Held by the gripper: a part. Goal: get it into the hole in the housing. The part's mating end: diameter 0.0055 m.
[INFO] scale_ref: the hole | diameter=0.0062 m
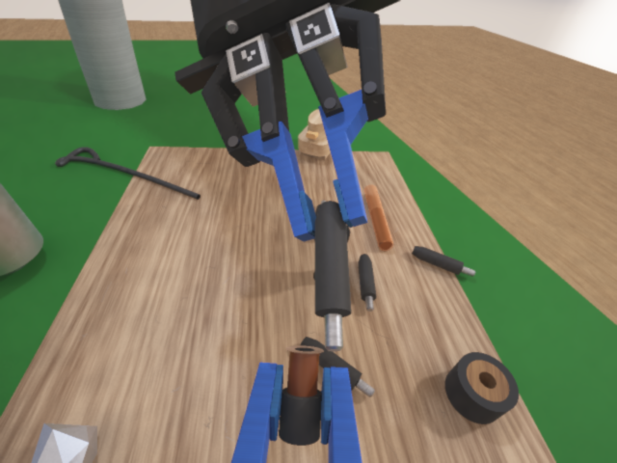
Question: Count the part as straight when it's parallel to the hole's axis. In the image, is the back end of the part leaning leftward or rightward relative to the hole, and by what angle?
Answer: Leftward, 4°
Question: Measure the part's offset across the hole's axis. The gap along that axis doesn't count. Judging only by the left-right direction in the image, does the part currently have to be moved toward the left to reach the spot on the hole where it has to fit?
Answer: Yes
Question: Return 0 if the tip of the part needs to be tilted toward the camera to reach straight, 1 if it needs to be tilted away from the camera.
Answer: 1
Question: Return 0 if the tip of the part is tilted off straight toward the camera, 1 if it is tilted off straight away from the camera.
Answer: 0
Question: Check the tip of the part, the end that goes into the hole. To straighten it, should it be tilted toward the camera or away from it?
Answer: Away from it
